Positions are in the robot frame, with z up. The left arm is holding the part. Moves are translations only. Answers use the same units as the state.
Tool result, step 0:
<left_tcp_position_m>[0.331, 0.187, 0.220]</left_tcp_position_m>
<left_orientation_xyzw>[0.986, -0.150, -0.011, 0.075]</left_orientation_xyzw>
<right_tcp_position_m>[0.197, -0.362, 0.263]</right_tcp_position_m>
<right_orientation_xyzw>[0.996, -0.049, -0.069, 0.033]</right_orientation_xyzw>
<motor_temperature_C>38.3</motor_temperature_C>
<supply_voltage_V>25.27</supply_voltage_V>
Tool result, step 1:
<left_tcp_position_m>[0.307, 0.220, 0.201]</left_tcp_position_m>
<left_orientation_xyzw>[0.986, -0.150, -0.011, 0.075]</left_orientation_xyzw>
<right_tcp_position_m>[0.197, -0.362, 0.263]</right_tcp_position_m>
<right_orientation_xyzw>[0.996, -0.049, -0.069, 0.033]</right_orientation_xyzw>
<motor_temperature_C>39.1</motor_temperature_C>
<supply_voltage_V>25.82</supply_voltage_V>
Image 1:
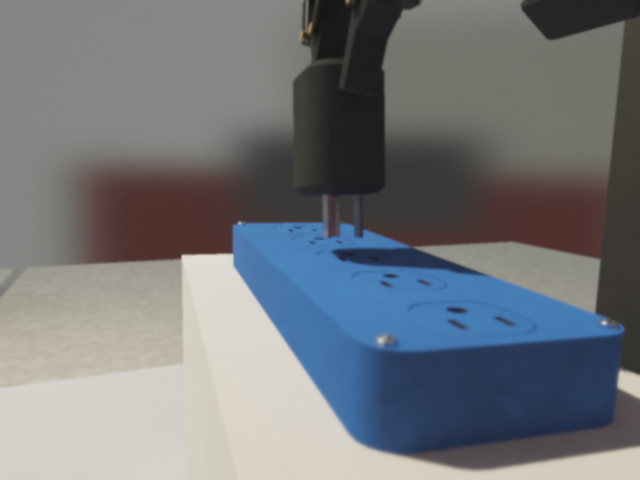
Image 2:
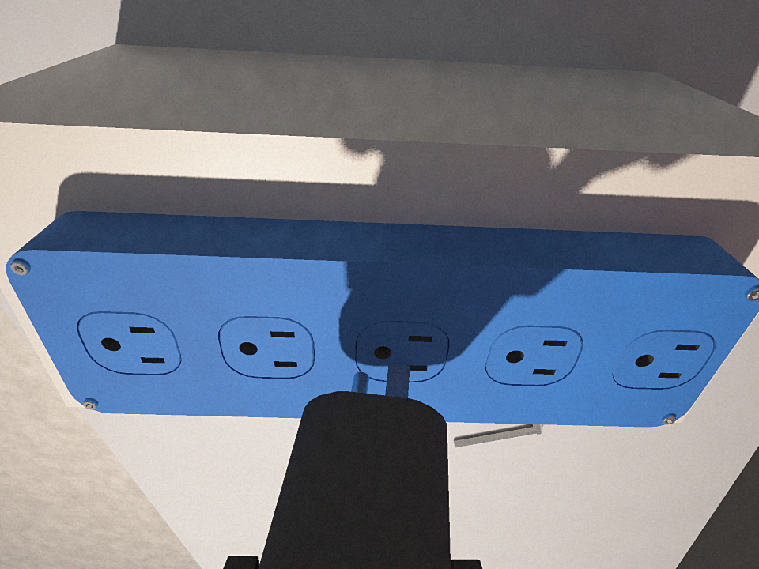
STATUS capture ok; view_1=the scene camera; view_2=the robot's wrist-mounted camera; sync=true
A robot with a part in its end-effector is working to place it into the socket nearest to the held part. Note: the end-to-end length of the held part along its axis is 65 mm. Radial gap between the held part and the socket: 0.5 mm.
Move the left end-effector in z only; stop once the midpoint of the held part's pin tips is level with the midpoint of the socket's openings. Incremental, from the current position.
[0.000, 0.000, -0.007]
